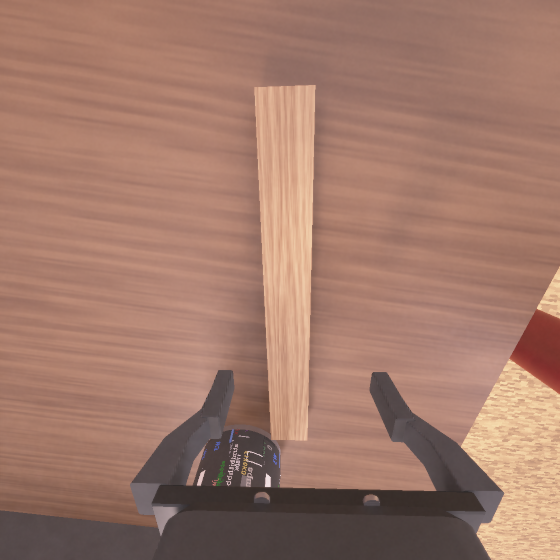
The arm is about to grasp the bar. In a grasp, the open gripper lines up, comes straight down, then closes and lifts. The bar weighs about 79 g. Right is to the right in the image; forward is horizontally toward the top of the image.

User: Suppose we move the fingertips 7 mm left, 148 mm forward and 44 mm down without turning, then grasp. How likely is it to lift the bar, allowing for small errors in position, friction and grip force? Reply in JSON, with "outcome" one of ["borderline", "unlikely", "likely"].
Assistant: {"outcome": "likely"}

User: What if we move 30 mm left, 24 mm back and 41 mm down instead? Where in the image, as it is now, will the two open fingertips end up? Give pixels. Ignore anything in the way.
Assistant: [209, 365] and [310, 366]

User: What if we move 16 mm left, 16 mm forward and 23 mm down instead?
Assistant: [215, 334] and [336, 335]

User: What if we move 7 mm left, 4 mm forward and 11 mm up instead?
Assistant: [217, 388] and [365, 390]

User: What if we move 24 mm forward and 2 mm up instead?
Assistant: [230, 346] and [376, 347]

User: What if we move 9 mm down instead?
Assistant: [237, 368] and [365, 370]

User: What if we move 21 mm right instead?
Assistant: [269, 380] and [406, 382]

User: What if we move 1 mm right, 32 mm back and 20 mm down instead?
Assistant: [244, 395] and [356, 396]

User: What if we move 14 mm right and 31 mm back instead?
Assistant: [258, 419] and [385, 421]
